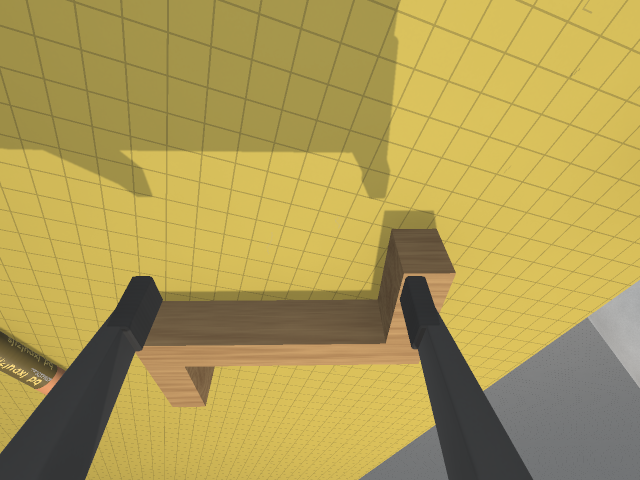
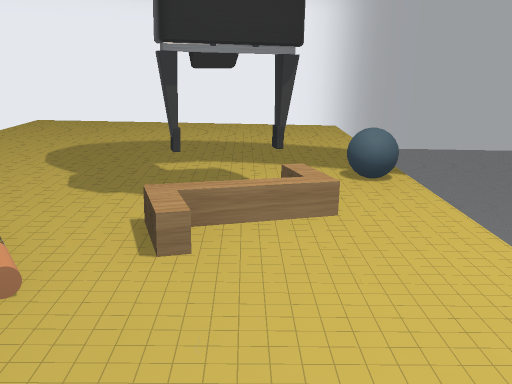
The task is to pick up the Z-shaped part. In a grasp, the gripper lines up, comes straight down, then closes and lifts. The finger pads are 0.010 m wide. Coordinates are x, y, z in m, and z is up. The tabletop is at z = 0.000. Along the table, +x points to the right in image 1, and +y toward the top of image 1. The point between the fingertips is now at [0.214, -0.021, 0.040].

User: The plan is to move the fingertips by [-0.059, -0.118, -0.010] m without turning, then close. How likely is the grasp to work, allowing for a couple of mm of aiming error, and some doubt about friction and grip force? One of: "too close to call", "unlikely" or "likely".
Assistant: unlikely

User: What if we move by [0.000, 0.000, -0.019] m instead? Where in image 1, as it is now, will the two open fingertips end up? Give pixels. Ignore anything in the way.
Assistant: [175, 249] and [392, 249]

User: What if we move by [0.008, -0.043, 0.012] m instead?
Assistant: [203, 381] and [410, 379]

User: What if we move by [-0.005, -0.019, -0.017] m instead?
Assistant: [176, 286] and [375, 286]

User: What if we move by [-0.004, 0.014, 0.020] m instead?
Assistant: [101, 312] and [412, 311]

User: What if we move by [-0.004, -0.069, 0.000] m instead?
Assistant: [197, 383] and [370, 382]

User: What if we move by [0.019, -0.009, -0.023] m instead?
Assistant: [232, 258] and [433, 258]
